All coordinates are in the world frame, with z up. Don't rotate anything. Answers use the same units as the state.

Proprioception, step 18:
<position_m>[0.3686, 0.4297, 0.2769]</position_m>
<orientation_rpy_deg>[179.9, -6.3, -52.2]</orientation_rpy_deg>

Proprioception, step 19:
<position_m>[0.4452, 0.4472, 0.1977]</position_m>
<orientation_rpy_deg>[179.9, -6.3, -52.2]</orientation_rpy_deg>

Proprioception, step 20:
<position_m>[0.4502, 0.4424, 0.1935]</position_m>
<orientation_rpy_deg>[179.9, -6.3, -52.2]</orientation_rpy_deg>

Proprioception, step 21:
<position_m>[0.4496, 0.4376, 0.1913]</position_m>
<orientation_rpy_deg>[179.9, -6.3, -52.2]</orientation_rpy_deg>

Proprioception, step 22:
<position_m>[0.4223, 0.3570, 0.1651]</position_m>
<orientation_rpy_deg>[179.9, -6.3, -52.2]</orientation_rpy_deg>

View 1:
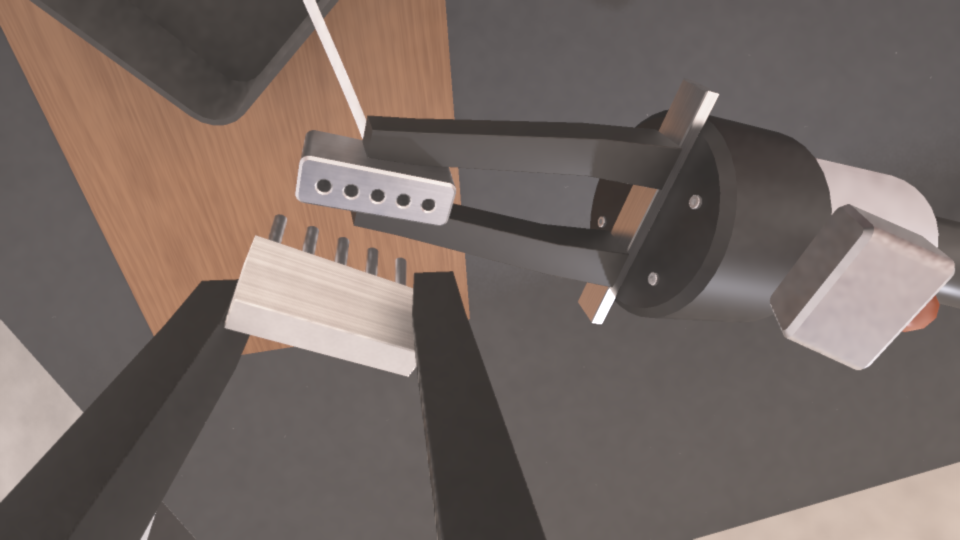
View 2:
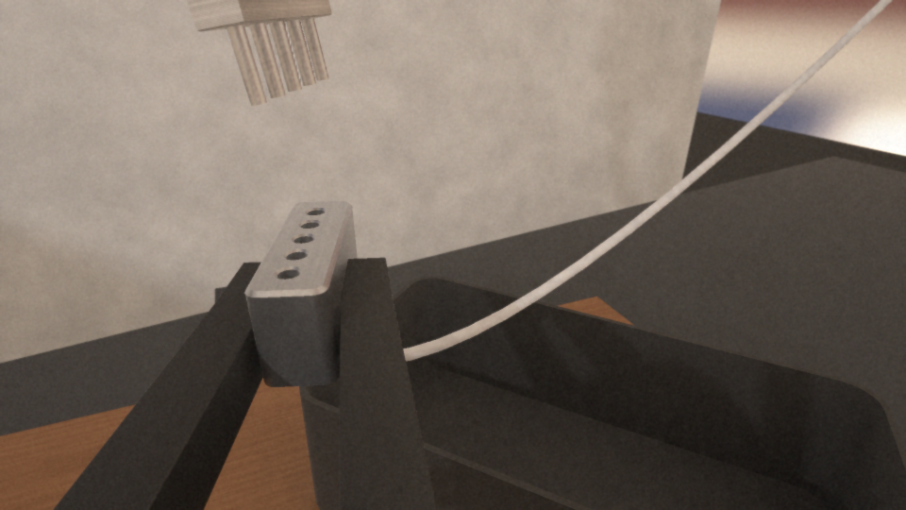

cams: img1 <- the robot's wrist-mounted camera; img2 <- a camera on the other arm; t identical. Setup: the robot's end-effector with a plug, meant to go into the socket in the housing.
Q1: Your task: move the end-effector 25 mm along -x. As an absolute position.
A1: [0.3973, 0.3570, 0.1651]
